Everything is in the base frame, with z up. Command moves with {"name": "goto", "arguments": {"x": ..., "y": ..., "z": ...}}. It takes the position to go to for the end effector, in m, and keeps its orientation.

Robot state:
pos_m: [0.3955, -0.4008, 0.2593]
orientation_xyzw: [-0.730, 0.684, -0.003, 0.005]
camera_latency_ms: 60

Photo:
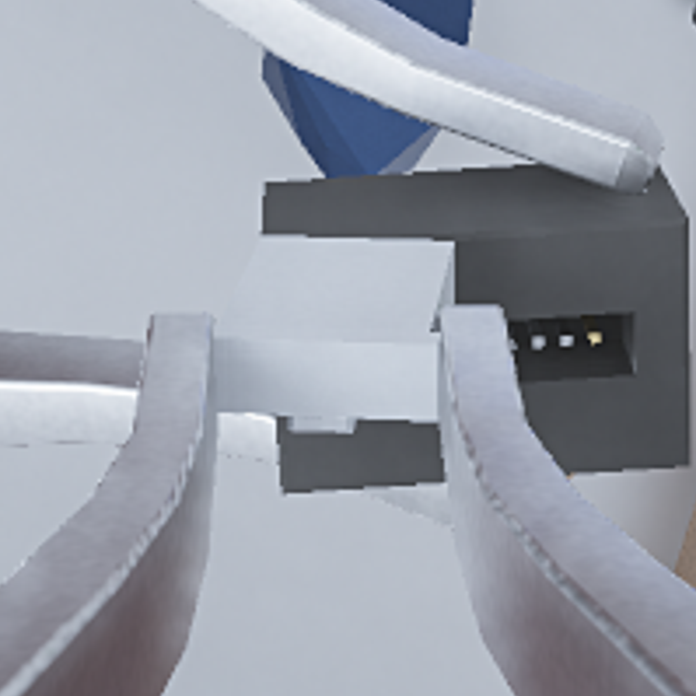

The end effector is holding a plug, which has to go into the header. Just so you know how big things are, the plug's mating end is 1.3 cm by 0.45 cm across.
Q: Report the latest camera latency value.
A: 60 ms
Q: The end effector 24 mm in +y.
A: {"name": "goto", "arguments": {"x": 0.3955, "y": -0.3768, "z": 0.2593}}
